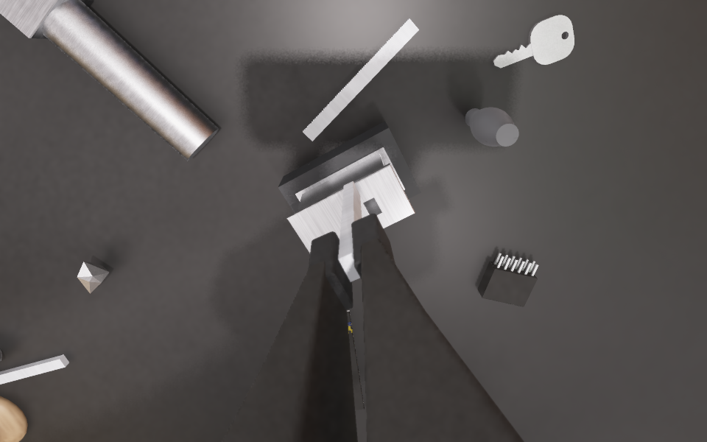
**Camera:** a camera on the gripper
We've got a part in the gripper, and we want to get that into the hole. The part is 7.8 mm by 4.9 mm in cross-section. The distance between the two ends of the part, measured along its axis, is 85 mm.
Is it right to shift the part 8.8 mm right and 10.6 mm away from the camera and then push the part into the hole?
Not yet. Swing the part's back end 4° away from the camera, pivoting on its tip. Roll it 3° counterclockwise, as seen from its back end. Then make that move, and slide it straight in.

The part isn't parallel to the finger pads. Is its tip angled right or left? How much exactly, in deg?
left, 2°

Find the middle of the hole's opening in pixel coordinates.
[372, 207]

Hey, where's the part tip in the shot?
[352, 190]

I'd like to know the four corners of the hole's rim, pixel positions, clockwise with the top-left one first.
[362, 203], [373, 197], [382, 212], [371, 218]

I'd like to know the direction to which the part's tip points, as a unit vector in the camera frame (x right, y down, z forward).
[-0.01, -0.32, 0.95]

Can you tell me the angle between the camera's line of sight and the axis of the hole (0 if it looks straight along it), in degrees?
21°

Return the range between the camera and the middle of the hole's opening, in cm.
20.1 cm

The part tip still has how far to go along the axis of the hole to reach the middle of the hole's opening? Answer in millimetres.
1.7 mm

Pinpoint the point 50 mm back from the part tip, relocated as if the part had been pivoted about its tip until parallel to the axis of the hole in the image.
[354, 233]

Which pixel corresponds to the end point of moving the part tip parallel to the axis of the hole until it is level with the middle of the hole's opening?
[352, 189]

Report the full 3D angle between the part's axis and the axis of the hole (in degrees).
4°

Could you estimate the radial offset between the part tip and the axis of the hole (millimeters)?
13.8 mm
